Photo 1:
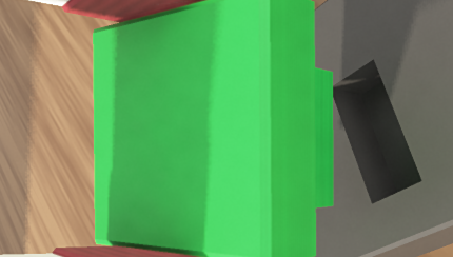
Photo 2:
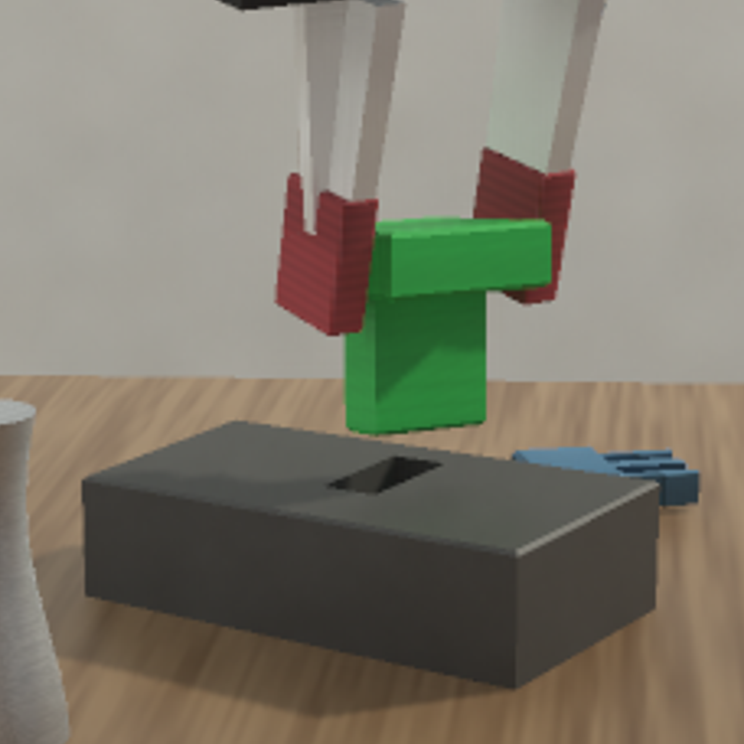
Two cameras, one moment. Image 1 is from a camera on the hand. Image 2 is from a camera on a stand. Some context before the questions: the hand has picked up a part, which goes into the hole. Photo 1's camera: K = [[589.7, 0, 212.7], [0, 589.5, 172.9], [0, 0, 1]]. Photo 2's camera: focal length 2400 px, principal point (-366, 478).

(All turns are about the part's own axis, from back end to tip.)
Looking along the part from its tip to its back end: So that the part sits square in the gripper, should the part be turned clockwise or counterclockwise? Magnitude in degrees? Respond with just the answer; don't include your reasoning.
0°

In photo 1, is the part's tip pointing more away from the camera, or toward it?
away
